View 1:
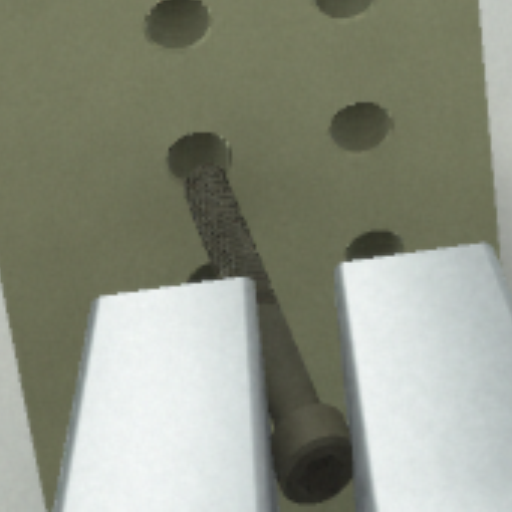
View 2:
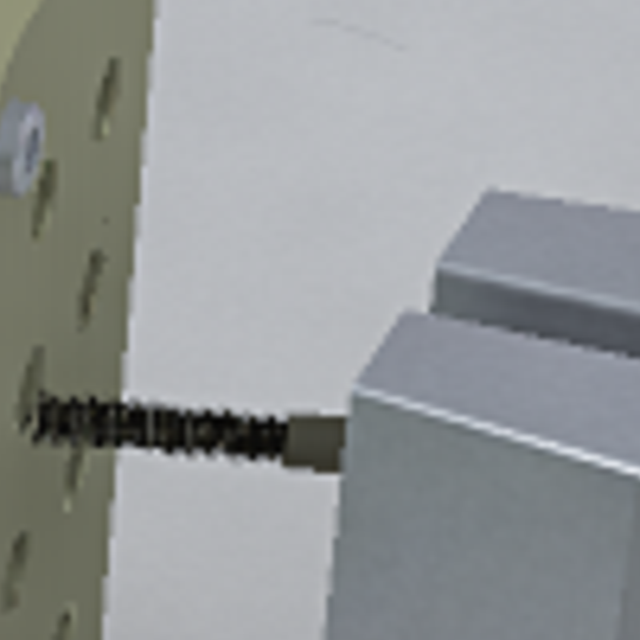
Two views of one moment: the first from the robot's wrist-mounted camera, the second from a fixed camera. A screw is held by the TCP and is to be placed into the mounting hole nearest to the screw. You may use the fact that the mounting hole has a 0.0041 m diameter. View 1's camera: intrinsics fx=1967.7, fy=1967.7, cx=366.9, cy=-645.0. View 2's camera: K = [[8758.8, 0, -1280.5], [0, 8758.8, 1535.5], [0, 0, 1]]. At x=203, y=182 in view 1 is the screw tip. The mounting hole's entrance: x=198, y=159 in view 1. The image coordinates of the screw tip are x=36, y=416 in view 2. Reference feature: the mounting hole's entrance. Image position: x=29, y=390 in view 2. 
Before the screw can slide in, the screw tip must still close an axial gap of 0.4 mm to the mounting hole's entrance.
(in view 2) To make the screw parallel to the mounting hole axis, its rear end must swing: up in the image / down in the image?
down

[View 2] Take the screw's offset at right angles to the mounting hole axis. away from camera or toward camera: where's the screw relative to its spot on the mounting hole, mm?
away from camera, 0.9 mm

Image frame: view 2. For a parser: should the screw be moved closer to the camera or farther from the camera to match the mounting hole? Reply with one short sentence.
It should be moved closer to the camera.

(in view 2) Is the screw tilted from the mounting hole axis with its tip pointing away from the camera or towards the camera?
towards

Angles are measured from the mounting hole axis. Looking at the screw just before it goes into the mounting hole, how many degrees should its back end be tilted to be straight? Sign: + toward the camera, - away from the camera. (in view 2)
+9.5°

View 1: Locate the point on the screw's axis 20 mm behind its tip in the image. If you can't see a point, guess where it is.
x=299, y=418

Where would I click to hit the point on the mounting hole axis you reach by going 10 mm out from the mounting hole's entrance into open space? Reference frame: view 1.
x=211, y=275

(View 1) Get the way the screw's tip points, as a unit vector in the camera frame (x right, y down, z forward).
[-0.34, -0.30, 0.89]

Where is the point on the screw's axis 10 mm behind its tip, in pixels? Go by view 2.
x=234, y=435

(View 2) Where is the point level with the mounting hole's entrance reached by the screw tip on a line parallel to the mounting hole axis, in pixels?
x=28, y=414

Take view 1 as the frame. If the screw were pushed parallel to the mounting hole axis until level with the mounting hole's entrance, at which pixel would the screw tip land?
x=203, y=177

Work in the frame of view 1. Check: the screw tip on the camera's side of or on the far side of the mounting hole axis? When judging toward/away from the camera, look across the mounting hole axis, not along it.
far side

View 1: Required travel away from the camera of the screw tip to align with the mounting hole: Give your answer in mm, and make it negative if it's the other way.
-1.5
